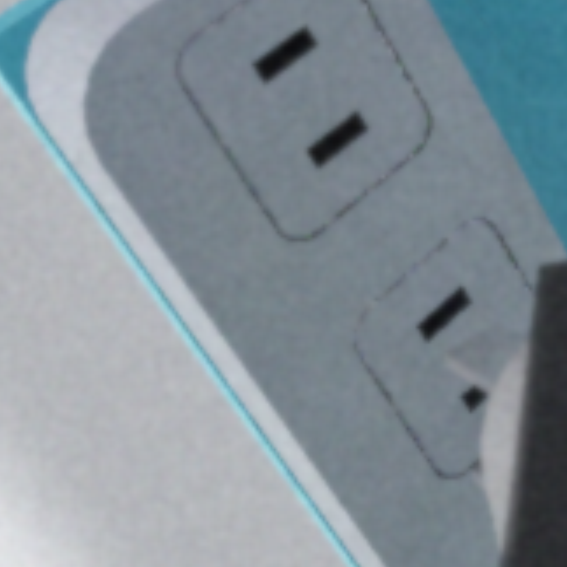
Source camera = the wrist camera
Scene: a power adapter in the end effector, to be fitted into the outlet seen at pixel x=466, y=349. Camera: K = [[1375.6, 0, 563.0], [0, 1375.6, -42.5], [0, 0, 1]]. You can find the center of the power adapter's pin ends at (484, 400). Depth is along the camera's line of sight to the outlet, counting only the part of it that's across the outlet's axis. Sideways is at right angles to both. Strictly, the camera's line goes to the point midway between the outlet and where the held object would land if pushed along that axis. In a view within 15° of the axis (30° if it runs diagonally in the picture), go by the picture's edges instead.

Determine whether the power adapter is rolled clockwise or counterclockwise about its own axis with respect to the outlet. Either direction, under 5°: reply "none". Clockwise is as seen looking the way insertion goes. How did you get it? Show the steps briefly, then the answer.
Across its tip, its midline runs from (456, 416) to (510, 385)
Matched to the outlet, that would run from (459, 424) to (507, 377)
So it's rolled about 16° clockwise
So: Clockwise
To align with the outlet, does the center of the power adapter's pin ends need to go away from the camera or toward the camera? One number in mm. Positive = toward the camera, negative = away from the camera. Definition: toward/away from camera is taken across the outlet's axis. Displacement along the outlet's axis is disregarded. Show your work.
Tip at (484, 400), outlet at (466, 349)
Gap along the axis ≈ 39.0 mm
Pushed straight in, it lands at (308, 283)
Its miss has a component of 168.4 px toward the camera
Scale that way ≈ 6.65 px/mm
Offset = 168.4 / 6.65 = 25.3 mm
So: -25.3
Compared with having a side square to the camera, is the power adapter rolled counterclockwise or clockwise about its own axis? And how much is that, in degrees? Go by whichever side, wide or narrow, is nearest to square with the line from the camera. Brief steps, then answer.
Across its tip, its midline runs from (456, 416) to (510, 385)
Square to the camera, that would run from (466, 430) to (501, 371)
So it's rolled about 36° clockwise
So: Clockwise, 36°
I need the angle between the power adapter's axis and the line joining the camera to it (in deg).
41°
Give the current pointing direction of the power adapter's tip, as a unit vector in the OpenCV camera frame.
[-0.60, -0.11, 0.79]
